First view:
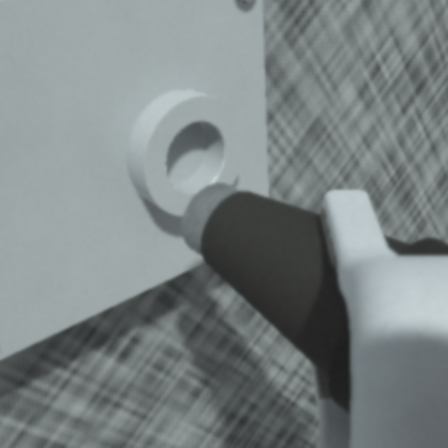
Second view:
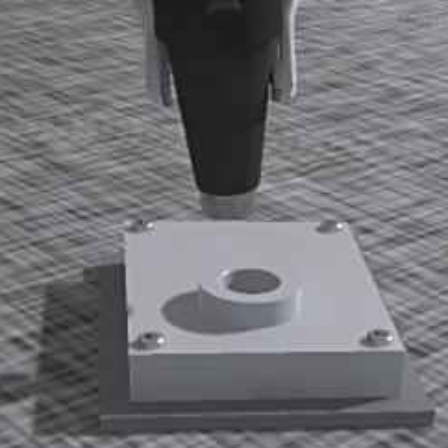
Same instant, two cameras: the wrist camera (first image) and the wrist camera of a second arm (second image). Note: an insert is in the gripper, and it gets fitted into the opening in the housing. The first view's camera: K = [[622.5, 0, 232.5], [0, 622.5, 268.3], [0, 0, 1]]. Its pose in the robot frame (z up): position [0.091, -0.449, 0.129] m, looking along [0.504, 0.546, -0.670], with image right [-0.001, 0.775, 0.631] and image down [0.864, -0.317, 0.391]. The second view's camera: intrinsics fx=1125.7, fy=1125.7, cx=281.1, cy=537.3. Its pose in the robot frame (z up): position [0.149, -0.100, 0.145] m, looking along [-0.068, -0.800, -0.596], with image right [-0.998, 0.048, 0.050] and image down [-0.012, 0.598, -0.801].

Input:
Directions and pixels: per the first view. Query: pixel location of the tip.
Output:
(209, 216)
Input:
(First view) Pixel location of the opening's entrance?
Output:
(196, 158)
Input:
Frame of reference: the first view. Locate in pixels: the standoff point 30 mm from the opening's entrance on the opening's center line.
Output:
(293, 202)
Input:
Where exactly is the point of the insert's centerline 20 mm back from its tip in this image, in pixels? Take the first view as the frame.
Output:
(282, 260)
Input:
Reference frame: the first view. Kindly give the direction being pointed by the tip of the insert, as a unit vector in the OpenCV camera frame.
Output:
[-0.67, -0.44, 0.59]
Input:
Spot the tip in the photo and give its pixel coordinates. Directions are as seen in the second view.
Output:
(229, 209)
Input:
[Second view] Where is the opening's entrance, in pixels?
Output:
(249, 280)
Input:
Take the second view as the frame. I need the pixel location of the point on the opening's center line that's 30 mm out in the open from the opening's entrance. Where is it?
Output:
(254, 165)
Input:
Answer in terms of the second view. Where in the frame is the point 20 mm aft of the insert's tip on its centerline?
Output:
(225, 131)
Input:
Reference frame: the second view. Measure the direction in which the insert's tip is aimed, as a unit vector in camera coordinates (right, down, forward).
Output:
[0.02, 0.76, 0.65]
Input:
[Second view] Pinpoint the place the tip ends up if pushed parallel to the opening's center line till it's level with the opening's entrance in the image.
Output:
(228, 266)
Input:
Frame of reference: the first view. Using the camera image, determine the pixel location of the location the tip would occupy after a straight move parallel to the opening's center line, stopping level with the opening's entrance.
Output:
(164, 192)
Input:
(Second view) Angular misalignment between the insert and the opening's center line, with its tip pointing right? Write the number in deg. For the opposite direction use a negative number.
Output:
4
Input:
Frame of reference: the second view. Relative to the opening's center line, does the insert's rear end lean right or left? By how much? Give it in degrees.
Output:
4 degrees left
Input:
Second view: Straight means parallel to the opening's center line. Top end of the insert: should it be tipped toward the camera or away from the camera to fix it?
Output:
away
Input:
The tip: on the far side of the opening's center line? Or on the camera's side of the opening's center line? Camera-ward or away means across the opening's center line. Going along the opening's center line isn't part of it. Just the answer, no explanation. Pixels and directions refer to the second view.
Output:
Far side
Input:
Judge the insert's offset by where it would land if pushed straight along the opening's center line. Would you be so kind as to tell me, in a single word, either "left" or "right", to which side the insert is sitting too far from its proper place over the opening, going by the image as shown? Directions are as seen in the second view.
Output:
left
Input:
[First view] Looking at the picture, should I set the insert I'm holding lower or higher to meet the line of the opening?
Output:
higher
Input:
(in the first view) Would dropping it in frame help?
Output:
No
